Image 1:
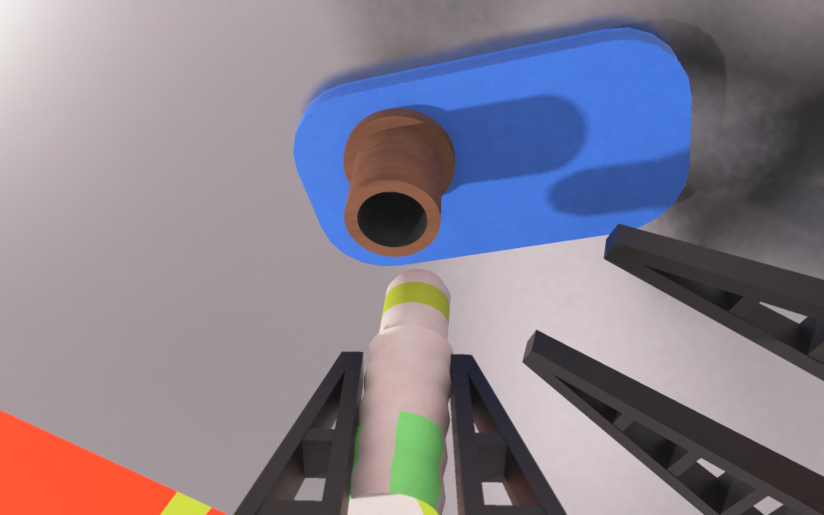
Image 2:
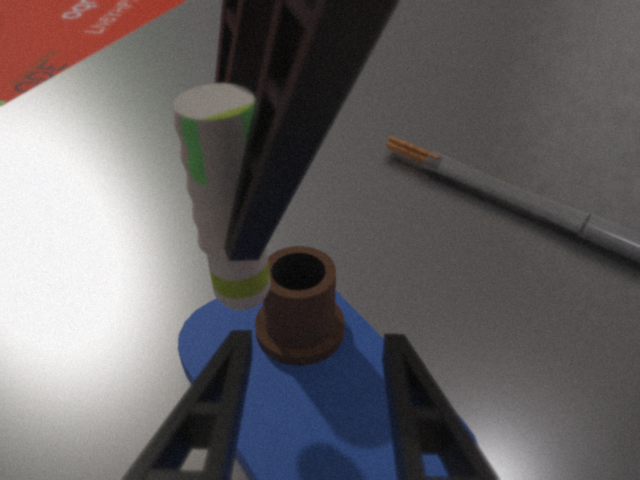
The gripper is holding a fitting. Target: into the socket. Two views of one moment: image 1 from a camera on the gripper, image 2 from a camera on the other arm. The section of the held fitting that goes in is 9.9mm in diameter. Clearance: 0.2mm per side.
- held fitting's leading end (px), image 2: (243, 294)
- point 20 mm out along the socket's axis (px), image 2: (295, 184)
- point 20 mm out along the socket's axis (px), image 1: (380, 320)
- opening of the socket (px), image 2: (298, 270)
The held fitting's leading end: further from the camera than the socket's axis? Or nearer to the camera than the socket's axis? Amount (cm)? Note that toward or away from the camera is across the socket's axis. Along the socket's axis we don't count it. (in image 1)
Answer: further, 1.13 cm
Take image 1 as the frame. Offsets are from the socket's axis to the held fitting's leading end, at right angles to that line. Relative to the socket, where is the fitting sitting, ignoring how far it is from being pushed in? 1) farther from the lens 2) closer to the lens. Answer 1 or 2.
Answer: 1
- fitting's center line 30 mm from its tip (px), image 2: (220, 145)
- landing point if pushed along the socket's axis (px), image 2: (244, 301)
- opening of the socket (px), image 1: (392, 220)
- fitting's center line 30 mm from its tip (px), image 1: (398, 460)
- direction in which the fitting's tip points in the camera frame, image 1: [0.09, -0.67, 0.73]
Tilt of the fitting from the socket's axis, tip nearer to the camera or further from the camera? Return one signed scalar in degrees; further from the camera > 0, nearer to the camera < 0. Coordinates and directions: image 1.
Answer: -1
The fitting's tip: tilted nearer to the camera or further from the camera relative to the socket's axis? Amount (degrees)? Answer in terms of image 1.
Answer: nearer, 1 degree
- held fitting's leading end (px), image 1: (419, 287)
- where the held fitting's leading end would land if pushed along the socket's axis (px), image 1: (419, 279)
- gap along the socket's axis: 0.18 cm
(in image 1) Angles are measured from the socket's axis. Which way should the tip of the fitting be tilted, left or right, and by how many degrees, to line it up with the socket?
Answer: Left, 2 degrees
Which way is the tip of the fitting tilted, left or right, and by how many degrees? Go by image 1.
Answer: Right, 2 degrees
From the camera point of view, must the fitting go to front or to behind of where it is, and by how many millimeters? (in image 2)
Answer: To behind, 6.9 mm
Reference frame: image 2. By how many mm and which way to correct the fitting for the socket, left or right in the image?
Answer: 10.3 mm right
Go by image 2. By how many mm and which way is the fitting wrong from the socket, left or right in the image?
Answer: 10.3 mm left
